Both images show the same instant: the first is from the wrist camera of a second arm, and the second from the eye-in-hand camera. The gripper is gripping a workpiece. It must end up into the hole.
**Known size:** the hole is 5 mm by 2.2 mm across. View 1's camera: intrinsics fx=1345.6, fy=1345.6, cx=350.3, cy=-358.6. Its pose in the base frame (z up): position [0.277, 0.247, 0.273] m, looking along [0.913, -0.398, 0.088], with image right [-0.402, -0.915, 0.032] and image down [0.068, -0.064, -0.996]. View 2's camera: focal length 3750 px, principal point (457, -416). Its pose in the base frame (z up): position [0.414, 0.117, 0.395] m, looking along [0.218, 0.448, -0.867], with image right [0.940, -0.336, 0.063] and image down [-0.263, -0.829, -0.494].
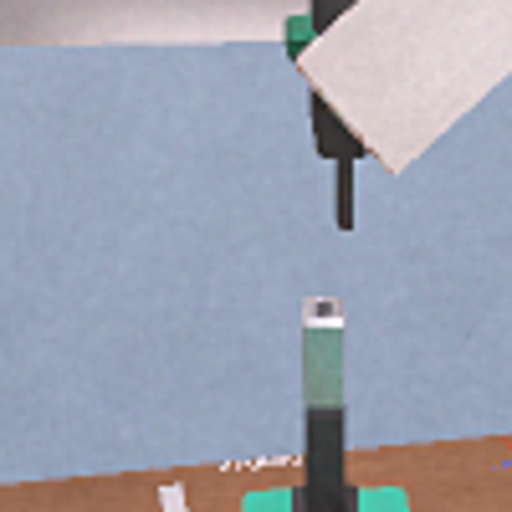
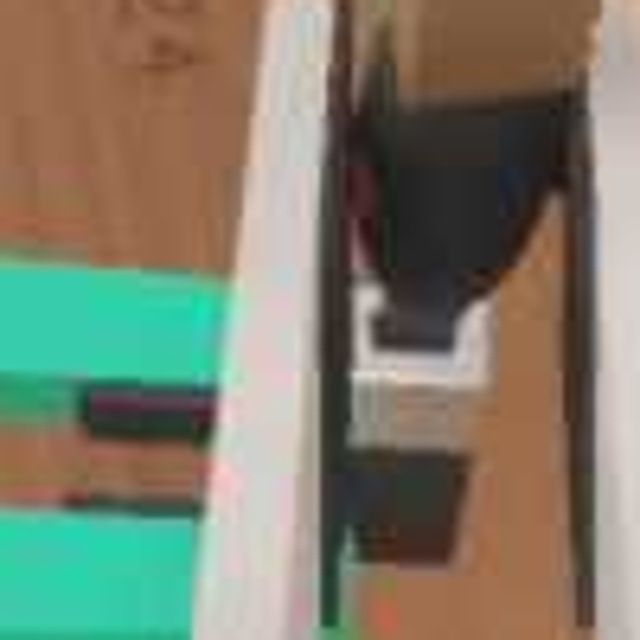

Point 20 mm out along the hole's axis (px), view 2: (435, 184)
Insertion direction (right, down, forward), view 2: [-0.06, 0.53, 0.85]
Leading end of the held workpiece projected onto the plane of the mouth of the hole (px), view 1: (345, 307)

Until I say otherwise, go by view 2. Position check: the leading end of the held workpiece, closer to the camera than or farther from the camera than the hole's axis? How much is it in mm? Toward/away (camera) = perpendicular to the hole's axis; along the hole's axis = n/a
Closer, 2.8 mm

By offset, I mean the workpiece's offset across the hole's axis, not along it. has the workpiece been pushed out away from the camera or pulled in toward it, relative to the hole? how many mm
pulled in toward the camera, 2.8 mm
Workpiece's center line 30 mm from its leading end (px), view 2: (472, 62)
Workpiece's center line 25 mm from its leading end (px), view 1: (342, 31)
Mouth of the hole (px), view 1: (323, 308)
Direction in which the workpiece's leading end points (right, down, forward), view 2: [-0.08, 0.53, 0.85]
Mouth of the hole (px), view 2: (414, 332)
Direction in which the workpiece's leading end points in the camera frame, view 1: [0.01, 1.00, -0.10]
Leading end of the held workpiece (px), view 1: (344, 225)
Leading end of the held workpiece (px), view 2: (425, 312)
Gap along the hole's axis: 10.4 mm
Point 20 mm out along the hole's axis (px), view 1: (322, 151)
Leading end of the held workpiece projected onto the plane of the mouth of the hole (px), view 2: (414, 384)

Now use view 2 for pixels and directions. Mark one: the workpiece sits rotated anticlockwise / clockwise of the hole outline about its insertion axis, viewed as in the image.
anticlockwise

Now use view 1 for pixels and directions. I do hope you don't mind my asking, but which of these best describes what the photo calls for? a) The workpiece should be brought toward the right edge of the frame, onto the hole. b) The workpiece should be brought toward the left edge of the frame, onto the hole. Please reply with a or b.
b

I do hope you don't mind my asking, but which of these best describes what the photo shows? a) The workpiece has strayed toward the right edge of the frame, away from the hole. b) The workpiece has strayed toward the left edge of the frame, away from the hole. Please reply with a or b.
a
